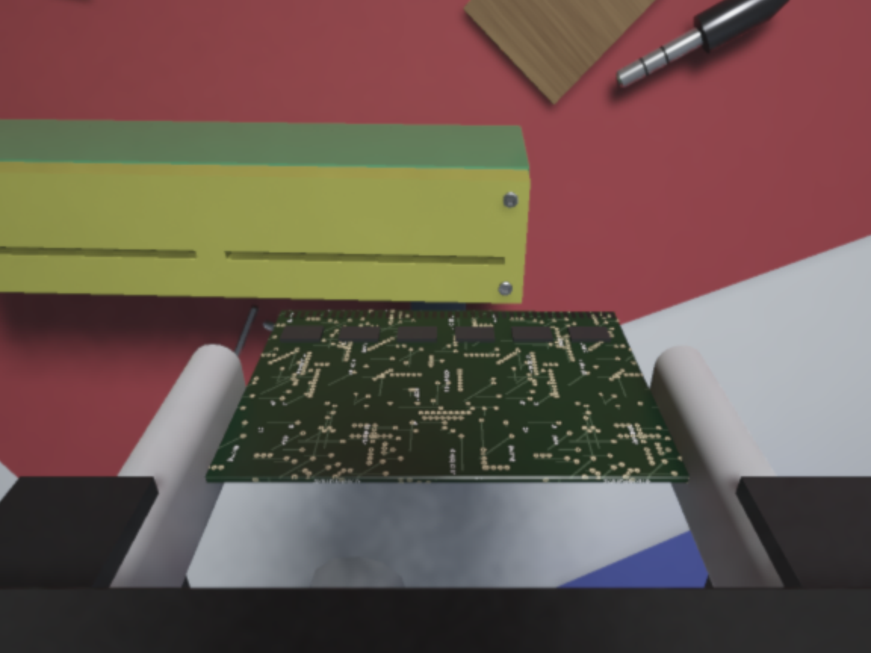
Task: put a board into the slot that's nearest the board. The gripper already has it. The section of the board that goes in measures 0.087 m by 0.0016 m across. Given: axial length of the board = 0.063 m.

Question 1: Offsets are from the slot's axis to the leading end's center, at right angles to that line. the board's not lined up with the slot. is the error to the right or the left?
to the right
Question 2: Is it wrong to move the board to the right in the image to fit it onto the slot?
Yes
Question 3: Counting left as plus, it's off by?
-27.0 mm
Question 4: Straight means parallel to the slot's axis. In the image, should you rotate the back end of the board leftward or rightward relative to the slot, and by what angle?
Leftward, 3°
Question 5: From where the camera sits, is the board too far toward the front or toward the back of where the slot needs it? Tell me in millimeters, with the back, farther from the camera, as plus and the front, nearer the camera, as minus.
-8.5 mm
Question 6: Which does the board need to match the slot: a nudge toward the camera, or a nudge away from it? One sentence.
It needs a nudge away from the camera.
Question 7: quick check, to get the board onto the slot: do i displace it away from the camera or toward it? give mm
away from the camera, 8.5 mm
